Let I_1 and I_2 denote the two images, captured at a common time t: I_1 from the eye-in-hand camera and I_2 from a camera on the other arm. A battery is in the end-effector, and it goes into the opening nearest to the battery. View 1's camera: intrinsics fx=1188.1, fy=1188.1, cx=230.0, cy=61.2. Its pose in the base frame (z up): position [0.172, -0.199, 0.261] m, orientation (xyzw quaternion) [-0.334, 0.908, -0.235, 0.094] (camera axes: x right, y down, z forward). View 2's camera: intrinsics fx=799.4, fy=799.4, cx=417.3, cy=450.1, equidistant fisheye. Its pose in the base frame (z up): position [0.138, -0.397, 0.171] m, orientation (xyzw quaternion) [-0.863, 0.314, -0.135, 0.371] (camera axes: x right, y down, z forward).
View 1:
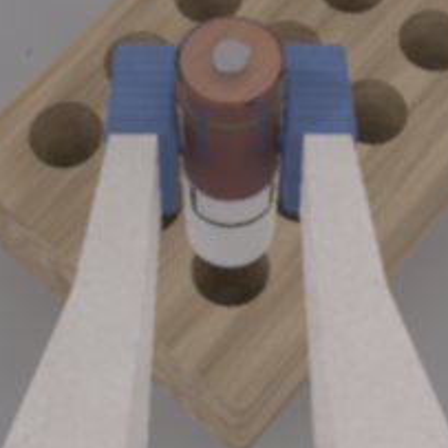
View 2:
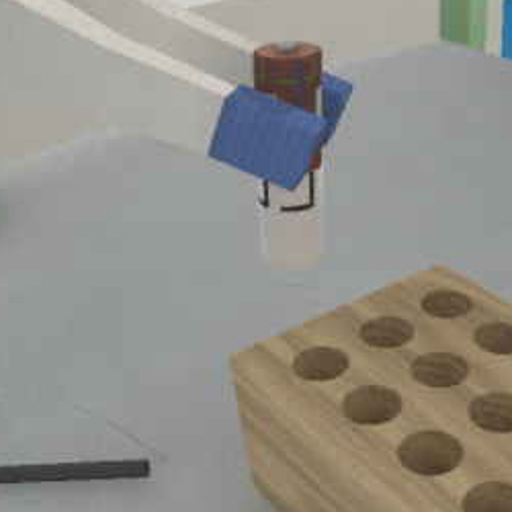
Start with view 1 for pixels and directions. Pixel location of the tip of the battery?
(230, 226)

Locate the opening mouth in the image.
(230, 268)

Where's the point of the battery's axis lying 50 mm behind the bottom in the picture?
(230, 59)

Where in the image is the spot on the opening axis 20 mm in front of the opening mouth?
(228, 229)

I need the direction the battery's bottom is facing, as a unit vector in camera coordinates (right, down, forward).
[0.00, 0.54, 0.84]

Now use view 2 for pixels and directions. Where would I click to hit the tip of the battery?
(292, 253)

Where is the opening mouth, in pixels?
(320, 363)

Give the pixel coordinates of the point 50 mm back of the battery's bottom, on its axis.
(287, 49)

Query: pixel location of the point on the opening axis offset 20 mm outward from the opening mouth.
(314, 298)

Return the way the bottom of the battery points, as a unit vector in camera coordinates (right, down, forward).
[-0.06, 0.71, 0.70]

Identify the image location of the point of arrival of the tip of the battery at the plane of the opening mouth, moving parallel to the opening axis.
(304, 362)

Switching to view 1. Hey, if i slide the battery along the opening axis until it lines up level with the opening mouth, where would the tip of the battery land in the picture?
(232, 290)

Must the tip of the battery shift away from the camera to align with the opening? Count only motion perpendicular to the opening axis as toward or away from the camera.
yes

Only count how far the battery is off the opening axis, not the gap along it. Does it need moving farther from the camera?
Yes.

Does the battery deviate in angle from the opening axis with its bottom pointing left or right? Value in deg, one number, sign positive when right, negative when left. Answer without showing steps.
-1

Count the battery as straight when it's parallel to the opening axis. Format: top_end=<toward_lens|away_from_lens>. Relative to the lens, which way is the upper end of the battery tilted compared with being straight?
top_end=away_from_lens

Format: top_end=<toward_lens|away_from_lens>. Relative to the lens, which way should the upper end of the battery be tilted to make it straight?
top_end=toward_lens

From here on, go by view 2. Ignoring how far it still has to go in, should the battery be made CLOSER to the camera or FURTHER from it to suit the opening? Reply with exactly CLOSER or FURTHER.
CLOSER

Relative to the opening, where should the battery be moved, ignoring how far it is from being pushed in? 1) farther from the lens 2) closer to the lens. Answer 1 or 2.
2
